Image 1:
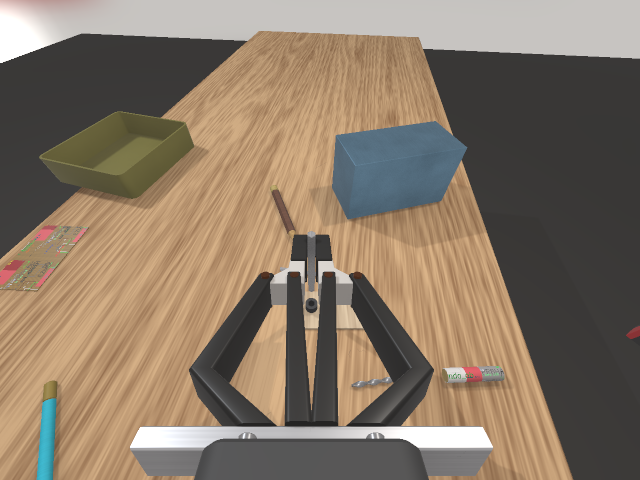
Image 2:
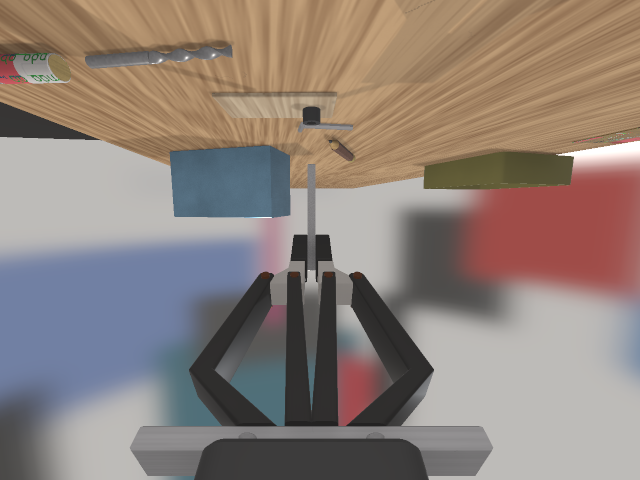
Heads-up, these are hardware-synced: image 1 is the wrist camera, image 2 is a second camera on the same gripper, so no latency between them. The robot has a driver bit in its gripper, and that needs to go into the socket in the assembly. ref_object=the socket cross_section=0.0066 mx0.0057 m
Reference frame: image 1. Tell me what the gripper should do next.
It's lined up and straight, so guide it straight in.
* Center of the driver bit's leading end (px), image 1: (311,289)
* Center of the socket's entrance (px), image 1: (311,303)
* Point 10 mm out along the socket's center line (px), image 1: (311,298)
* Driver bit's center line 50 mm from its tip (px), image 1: (311,253)
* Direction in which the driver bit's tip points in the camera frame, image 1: [0.00, 0.65, 0.76]
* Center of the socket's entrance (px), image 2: (311,123)
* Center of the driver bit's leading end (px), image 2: (311,164)
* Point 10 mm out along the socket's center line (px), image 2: (311,139)
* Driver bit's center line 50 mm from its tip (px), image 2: (311,240)
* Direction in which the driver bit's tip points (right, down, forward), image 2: [0.00, -0.99, -0.13]
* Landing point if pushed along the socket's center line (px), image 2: (311,123)
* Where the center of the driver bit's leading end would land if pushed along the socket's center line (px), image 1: (311,303)
